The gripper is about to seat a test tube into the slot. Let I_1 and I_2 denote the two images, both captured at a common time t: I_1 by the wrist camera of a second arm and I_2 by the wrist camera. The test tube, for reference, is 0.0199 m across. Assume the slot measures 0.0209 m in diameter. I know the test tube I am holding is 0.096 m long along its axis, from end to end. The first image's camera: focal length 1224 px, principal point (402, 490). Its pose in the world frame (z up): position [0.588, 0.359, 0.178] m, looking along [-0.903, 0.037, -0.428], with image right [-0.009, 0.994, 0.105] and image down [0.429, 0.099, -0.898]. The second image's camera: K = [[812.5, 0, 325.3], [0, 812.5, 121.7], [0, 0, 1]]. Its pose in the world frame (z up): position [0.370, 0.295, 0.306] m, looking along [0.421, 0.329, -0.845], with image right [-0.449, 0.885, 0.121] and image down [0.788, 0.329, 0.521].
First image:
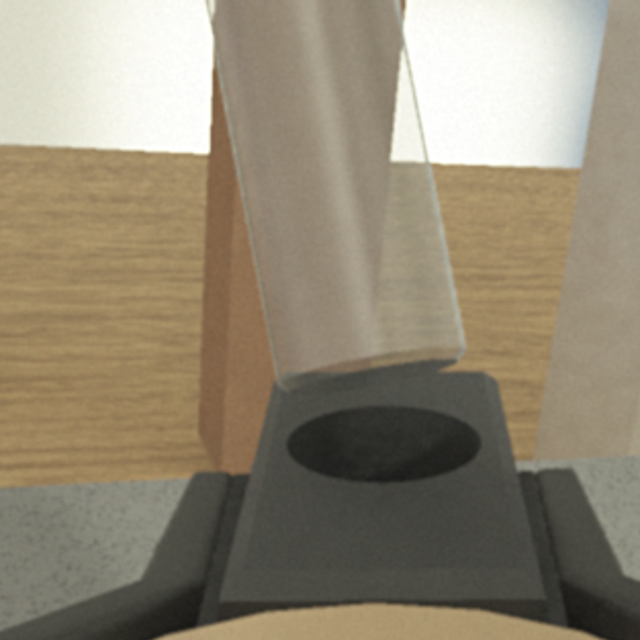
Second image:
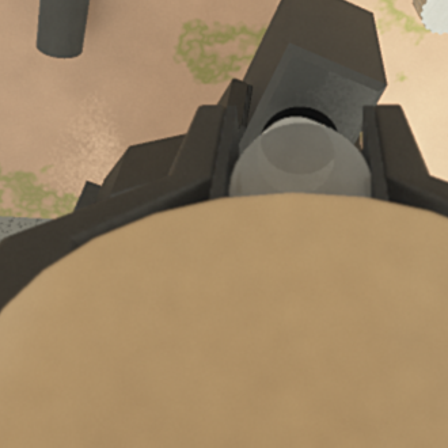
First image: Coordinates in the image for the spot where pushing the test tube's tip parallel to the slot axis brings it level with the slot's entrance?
(375, 443)

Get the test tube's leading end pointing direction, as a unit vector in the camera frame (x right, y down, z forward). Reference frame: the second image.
[-0.05, -0.01, 1.00]

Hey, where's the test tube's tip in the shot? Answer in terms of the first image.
(374, 377)

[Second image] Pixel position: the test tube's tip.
(295, 155)

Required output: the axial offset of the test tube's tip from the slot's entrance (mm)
7 mm

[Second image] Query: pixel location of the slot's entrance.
(300, 141)

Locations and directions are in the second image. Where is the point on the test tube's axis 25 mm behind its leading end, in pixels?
(296, 162)

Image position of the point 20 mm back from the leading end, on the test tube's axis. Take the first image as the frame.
(338, 189)

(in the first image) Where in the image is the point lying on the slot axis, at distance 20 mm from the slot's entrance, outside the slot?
(381, 257)

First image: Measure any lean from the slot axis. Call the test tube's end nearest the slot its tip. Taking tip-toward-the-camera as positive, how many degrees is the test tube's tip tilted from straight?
26 degrees

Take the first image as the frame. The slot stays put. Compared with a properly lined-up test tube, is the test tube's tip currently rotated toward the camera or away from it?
The tip is rotated 26° toward the camera.

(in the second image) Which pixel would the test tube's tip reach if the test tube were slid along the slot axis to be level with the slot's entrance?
(296, 141)

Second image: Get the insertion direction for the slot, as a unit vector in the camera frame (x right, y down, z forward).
[-0.02, -0.48, 0.88]

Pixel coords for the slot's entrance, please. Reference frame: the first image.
(384, 441)

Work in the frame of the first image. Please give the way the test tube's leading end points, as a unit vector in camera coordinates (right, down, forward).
[0.19, 0.98, -0.01]

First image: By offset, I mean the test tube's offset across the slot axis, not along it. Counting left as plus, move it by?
-1 mm

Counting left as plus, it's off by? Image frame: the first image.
1 mm

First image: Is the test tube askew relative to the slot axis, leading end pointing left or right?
right

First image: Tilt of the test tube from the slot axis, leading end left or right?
right

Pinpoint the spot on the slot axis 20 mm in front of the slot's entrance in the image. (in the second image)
(299, 182)
